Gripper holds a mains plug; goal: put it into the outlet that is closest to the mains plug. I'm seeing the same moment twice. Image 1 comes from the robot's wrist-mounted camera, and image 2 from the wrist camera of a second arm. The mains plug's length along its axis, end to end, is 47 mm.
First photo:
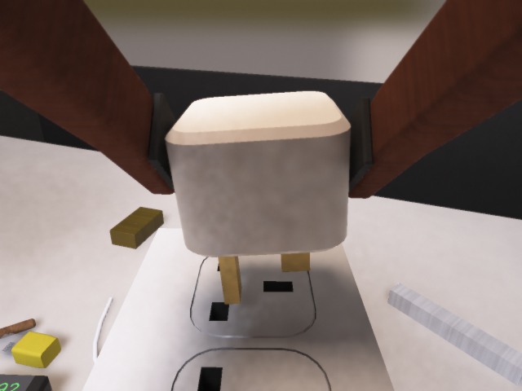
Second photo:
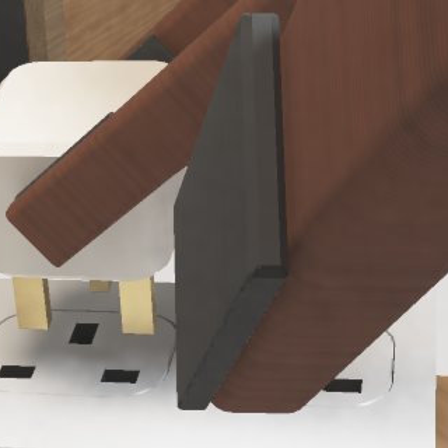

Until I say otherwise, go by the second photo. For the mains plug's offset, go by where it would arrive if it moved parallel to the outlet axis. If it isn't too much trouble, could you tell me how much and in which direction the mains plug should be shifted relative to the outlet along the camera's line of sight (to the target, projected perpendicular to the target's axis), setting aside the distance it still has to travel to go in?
3 mm toward the camera

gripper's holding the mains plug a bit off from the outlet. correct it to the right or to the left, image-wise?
to the left

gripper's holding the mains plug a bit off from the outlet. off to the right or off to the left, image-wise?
to the right

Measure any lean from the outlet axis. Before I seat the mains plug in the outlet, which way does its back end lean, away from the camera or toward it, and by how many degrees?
Toward the camera, by 5 degrees.
